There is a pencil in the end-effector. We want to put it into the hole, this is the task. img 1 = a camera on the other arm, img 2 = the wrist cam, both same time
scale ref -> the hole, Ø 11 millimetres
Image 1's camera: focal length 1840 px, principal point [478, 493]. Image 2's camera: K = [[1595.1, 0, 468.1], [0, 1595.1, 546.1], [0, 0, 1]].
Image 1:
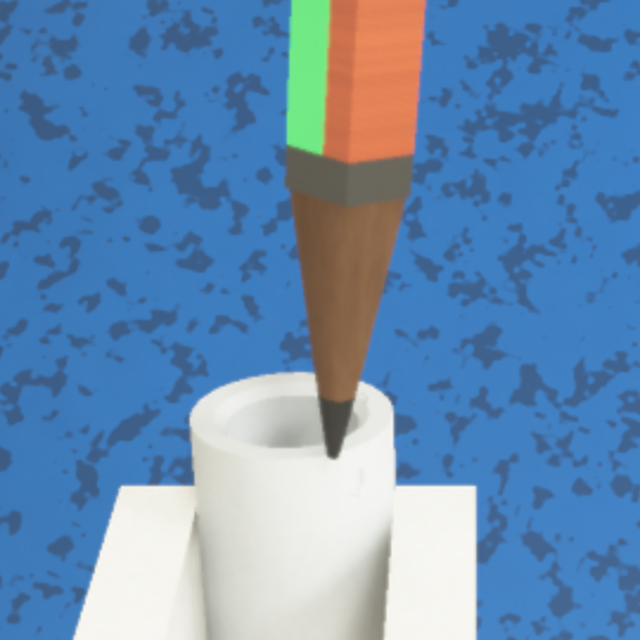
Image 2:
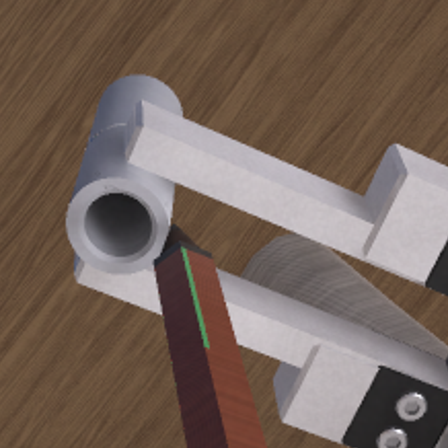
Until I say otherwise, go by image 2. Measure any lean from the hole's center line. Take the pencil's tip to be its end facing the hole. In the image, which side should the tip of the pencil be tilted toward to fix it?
Right

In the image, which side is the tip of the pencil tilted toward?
Left

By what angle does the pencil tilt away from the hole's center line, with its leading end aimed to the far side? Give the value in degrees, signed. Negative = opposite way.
4

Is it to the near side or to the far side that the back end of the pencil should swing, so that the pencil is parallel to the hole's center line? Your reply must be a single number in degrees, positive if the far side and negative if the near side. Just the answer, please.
4

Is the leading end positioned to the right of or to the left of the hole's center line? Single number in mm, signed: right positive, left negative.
8.9

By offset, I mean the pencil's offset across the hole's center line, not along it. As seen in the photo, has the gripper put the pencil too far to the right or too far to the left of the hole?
It has put it too far to the right.
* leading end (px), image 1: [333, 456]
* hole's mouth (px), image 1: [291, 413]
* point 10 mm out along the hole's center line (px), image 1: [285, 299]
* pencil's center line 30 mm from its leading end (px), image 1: [354, 87]
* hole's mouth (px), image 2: [117, 227]
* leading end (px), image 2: [174, 227]
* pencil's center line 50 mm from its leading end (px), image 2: [199, 335]
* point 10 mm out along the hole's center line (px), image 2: [113, 248]
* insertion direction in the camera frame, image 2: [-0.11, -0.52, 0.85]
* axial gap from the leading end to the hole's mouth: 0.2 mm
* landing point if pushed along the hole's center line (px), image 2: [174, 226]
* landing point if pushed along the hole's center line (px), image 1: [333, 458]

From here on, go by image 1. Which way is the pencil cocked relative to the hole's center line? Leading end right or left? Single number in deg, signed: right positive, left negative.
-5
